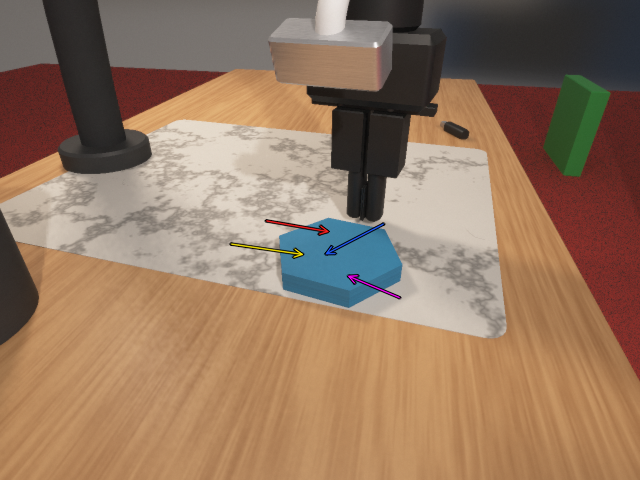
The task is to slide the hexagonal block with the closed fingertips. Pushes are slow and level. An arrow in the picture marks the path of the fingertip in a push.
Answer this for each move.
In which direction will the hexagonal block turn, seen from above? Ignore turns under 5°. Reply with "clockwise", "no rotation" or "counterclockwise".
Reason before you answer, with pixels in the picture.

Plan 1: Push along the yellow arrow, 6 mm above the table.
Center of mass: (337, 257)
Path: (231, 244) to (302, 254)
Looking along the push, its line passes 2 mm right of the center of mass.
That leaves almost no lever to turn it.
Answer: no rotation
